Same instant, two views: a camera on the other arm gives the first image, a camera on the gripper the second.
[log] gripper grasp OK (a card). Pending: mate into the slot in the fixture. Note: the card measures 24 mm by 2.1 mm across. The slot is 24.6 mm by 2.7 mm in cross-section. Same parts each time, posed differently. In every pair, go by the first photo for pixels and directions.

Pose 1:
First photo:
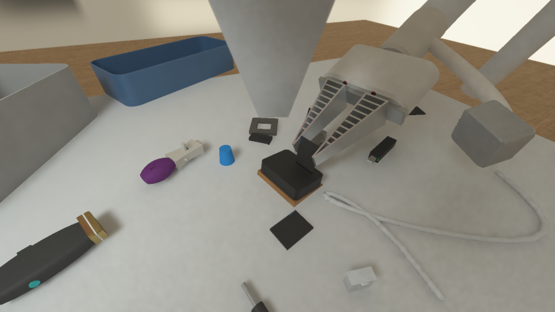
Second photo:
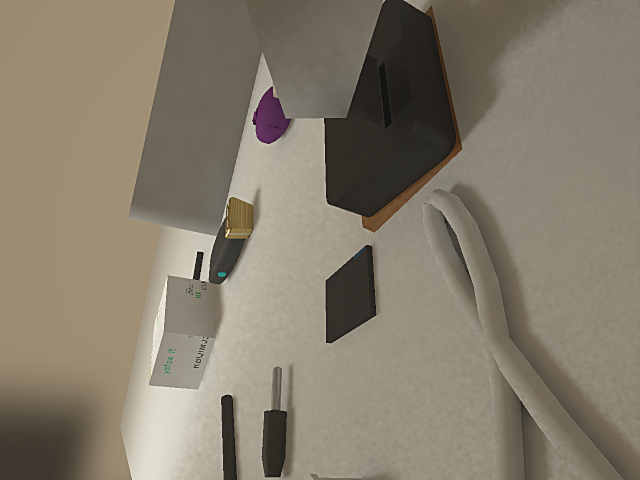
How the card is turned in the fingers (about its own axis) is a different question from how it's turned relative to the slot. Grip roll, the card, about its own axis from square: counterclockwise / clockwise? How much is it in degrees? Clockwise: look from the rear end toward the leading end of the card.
0 degrees

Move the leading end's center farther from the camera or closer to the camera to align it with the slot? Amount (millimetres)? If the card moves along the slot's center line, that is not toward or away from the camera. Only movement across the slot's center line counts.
0.1 mm farther

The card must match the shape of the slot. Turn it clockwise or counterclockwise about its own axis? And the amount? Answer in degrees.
0 degrees

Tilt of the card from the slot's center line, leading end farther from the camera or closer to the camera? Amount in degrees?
0 degrees

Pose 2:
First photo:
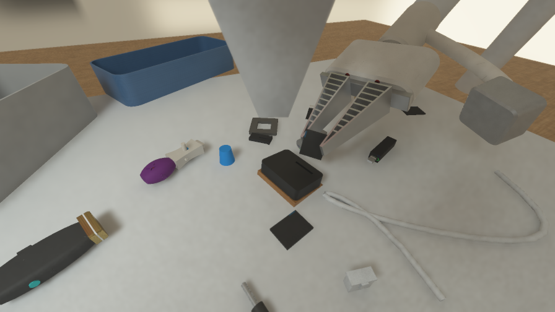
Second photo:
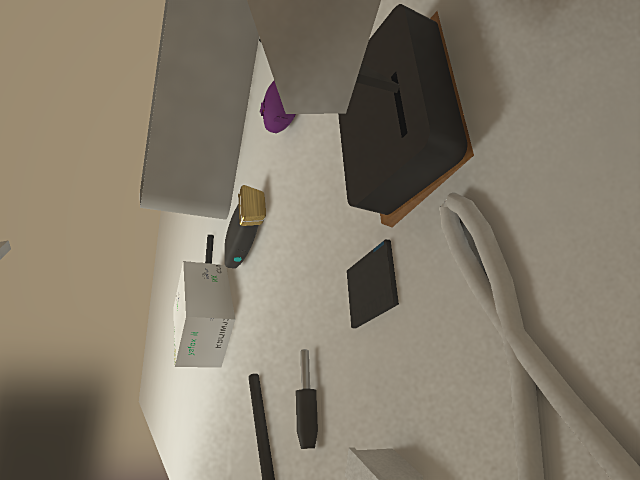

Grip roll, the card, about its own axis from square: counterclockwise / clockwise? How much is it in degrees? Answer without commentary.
30 degrees counterclockwise

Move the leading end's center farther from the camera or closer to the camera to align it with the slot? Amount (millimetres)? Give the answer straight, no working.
5.1 mm closer

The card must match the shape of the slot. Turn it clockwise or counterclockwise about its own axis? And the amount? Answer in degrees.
33 degrees clockwise

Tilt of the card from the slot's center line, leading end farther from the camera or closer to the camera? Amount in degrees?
5 degrees farther

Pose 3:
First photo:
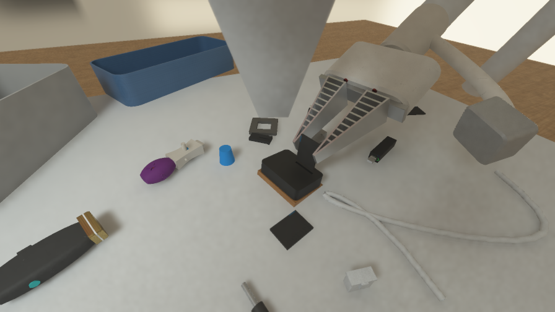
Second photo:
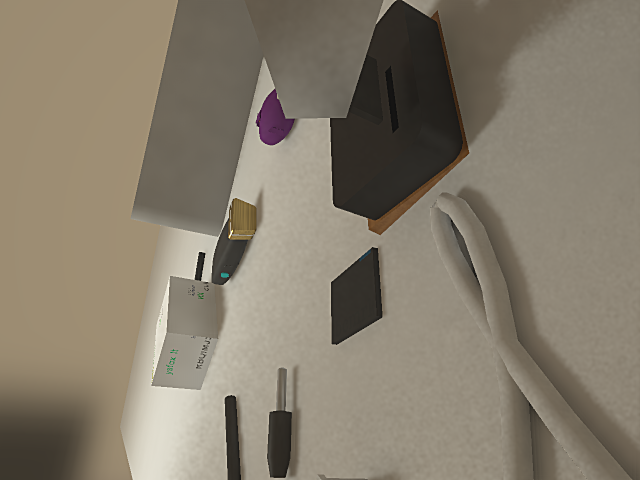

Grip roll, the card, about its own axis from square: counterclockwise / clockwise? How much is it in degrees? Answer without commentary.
0 degrees

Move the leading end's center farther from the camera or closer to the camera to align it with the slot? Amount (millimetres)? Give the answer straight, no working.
0.0 mm

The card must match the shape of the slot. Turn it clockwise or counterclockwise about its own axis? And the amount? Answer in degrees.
0 degrees

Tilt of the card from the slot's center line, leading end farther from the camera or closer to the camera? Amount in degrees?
0 degrees

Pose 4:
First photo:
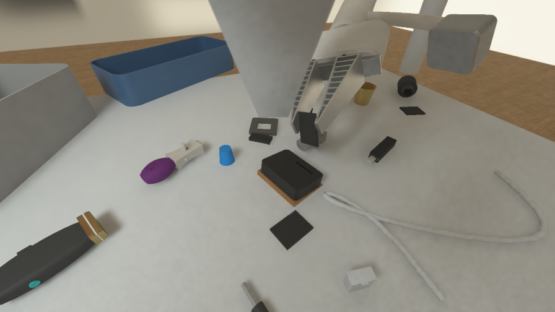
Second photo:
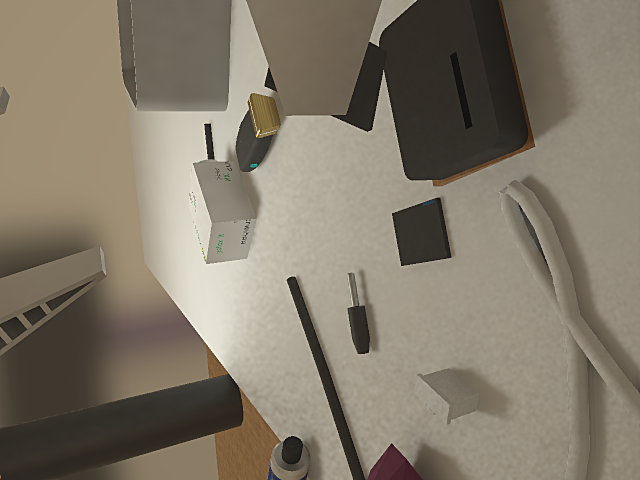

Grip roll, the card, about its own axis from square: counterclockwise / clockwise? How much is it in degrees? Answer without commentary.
24 degrees clockwise

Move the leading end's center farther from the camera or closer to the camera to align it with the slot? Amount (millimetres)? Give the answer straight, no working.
2.9 mm farther

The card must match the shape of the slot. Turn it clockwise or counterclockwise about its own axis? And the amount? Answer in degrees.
8 degrees counterclockwise

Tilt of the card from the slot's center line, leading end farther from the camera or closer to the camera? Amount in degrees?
12 degrees closer

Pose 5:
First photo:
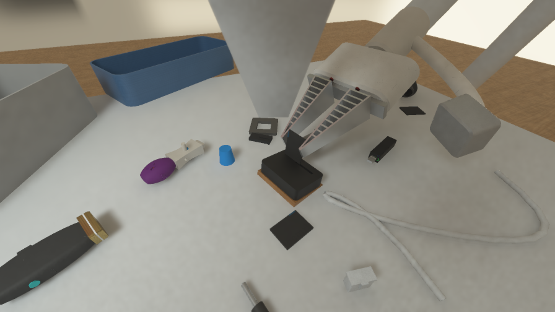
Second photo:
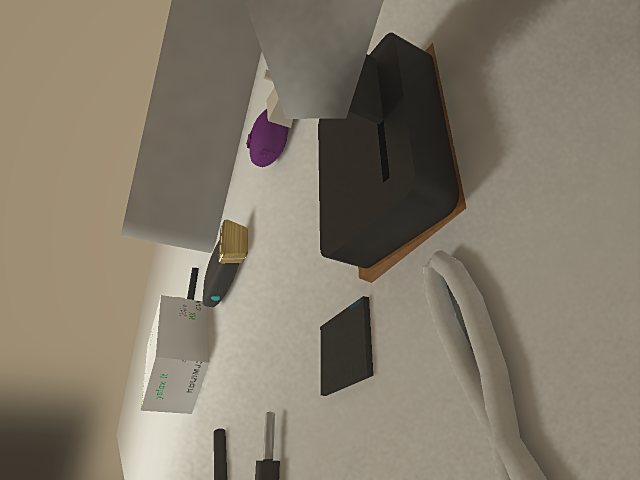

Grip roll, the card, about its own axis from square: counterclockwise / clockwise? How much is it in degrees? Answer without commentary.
0 degrees

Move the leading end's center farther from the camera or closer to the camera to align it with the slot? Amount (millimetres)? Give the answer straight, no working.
11.7 mm closer

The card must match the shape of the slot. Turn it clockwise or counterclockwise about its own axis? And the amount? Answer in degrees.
0 degrees

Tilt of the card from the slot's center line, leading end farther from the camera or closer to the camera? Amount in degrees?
1 degree farther
